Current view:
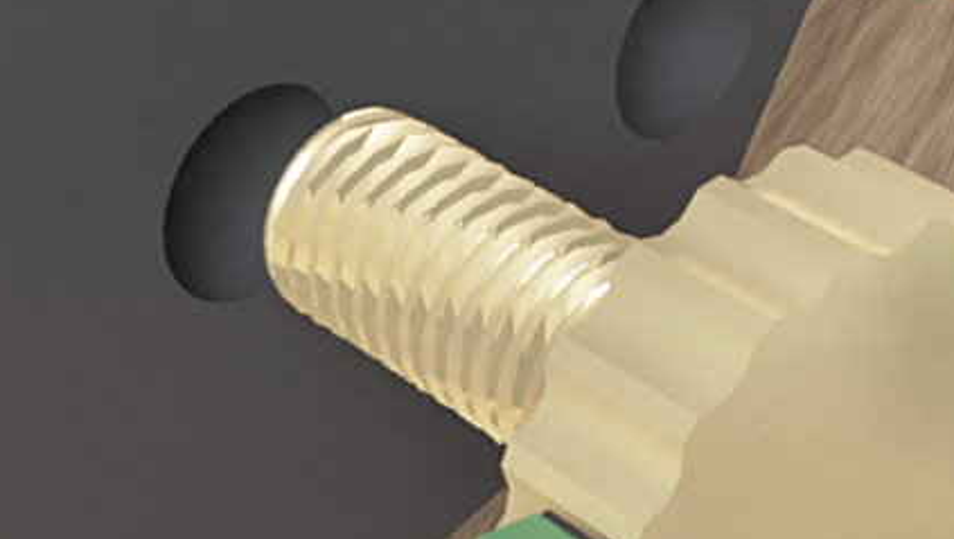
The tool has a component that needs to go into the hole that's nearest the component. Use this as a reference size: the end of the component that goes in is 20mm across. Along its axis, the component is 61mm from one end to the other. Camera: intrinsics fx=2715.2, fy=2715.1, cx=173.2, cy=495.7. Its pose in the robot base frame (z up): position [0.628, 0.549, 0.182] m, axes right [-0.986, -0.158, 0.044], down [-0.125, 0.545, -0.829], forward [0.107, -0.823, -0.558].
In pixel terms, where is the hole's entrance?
(254, 194)

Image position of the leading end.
(347, 208)

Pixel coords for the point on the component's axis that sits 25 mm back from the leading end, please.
(535, 322)

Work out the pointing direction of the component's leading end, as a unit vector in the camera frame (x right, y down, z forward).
[-0.57, -0.45, 0.69]

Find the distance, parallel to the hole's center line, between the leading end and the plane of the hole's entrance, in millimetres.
7 mm

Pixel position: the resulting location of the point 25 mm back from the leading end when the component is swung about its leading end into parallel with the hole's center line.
(552, 325)

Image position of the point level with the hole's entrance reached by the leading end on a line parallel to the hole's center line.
(294, 177)

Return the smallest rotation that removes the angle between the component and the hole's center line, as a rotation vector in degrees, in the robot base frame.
[-1, -2, 5]

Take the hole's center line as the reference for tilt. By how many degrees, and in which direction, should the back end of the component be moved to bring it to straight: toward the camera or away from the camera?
5°, away from the camera

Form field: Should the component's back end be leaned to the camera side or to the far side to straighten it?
The back end should be leaned 5° to the far side.

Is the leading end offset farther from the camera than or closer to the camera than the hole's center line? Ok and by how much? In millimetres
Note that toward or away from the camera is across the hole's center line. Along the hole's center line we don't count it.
4 mm farther

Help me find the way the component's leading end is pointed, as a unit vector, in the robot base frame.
[0.69, -0.72, -0.04]

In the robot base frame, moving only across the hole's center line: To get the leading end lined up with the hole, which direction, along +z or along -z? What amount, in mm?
0 mm
